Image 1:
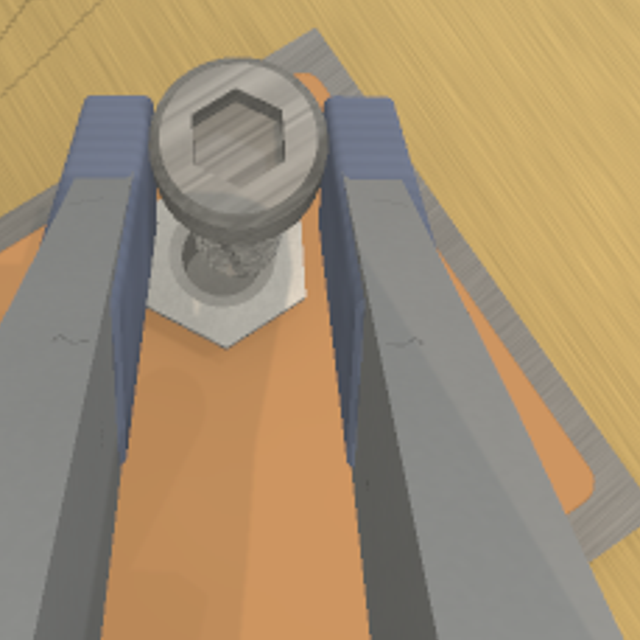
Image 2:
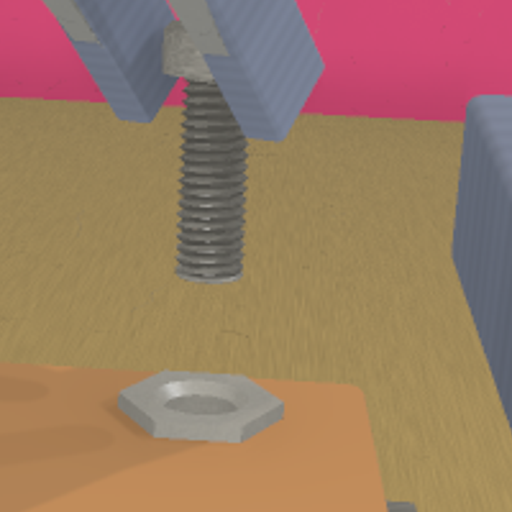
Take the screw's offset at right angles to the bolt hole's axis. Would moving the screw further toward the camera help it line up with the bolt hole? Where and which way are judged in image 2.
No
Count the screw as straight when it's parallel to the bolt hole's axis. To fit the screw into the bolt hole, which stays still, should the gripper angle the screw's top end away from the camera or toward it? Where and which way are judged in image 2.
Angle the top end 2 degrees toward the camera.
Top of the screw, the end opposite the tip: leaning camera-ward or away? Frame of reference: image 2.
Away
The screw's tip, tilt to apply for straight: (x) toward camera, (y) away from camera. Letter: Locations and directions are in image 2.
y
